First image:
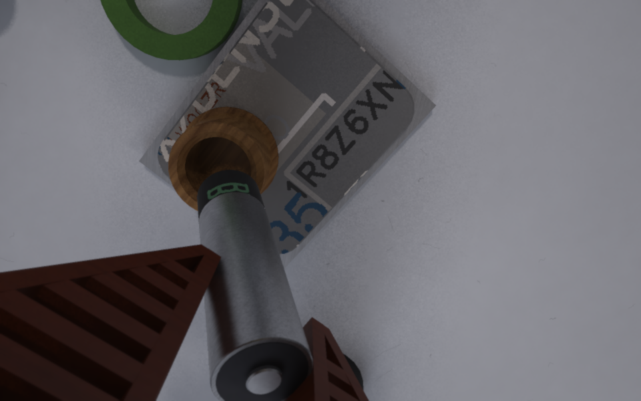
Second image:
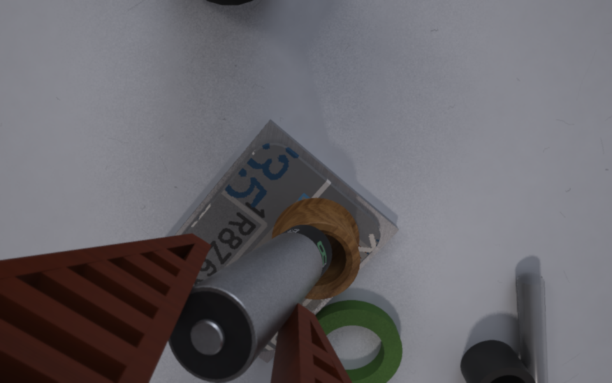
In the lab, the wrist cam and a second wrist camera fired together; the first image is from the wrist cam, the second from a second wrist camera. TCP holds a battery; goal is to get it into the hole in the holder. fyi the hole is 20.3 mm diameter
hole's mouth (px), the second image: (317, 262)
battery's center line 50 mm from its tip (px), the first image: (251, 316)
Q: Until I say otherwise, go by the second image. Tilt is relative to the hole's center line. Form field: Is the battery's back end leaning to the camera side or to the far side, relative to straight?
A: The back end leans 13° to the camera side.
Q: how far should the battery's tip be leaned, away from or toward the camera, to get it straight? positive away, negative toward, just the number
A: -13°
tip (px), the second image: (304, 251)
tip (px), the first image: (228, 196)
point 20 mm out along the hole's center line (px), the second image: (319, 293)
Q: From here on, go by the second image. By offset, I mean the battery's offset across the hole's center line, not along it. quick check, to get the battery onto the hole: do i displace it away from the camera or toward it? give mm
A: away from the camera, 6.6 mm
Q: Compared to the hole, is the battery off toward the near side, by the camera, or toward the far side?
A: Toward the near side, 6.6 mm.
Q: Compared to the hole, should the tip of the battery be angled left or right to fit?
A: Left.
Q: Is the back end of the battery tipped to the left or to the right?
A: left
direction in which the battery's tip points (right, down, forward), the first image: [-0.26, -0.49, 0.83]
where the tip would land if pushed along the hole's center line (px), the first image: (232, 191)
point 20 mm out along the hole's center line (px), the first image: (199, 191)
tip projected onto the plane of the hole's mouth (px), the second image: (304, 245)
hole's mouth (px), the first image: (216, 171)
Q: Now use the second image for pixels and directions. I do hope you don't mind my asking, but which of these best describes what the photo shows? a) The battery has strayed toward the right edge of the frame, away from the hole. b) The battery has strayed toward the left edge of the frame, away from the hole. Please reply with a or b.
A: b
